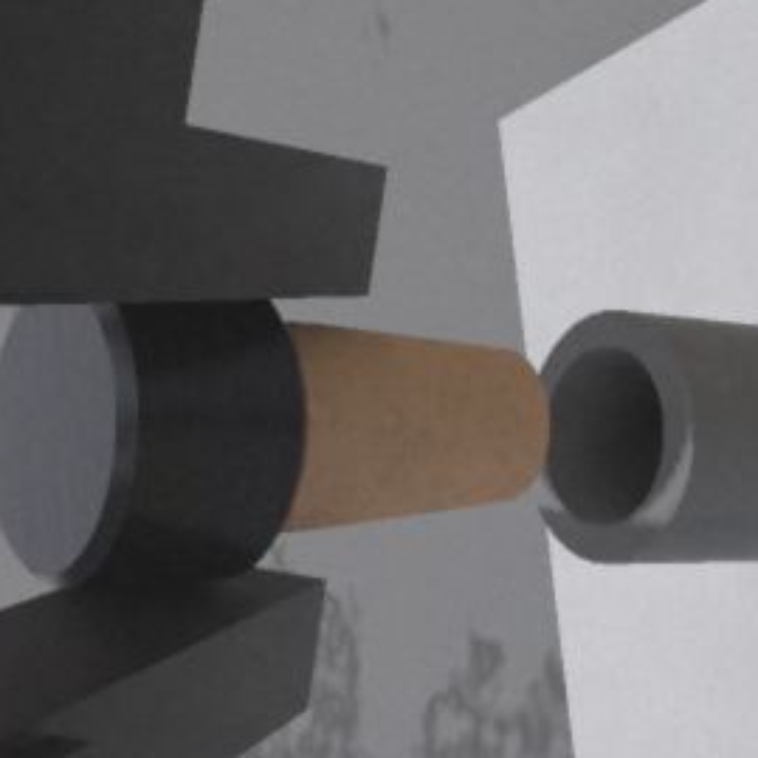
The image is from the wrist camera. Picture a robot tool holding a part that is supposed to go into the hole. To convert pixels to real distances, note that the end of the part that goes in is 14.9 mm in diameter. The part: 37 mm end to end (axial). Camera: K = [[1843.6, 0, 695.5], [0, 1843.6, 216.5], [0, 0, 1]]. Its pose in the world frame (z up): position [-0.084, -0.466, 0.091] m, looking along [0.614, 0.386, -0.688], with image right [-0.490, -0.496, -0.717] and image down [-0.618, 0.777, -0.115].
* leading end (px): (501, 425)
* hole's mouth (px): (602, 435)
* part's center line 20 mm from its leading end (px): (278, 426)
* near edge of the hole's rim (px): (663, 438)
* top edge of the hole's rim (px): (606, 345)
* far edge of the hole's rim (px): (544, 432)
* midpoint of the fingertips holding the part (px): (266, 424)
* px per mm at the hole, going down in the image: 12.0
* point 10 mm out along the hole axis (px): (508, 431)
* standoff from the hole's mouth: 12.4 mm
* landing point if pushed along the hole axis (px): (619, 430)
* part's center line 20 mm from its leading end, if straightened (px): (280, 414)
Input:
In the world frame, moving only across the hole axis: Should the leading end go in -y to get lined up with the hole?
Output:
no
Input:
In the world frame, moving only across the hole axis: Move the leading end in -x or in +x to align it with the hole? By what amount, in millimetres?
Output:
1.2 mm +x
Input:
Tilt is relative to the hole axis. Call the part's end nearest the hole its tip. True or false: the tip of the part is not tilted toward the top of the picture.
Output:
False
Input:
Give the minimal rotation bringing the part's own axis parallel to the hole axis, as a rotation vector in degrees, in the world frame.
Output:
[2, 1, 0]
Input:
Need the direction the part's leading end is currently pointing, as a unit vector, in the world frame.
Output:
[0.02, -0.04, -1.00]
